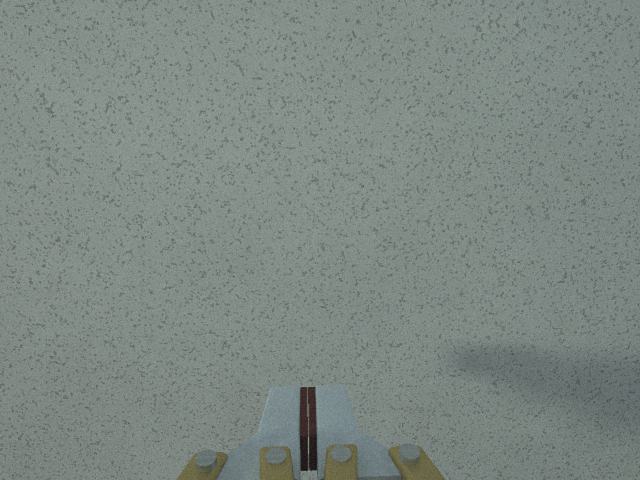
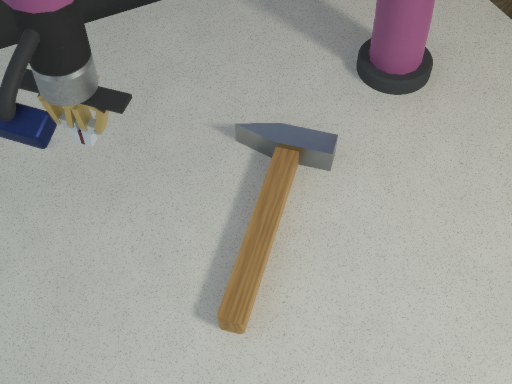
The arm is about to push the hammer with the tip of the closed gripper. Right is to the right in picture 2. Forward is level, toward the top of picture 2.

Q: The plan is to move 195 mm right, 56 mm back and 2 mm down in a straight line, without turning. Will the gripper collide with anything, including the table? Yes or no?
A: No
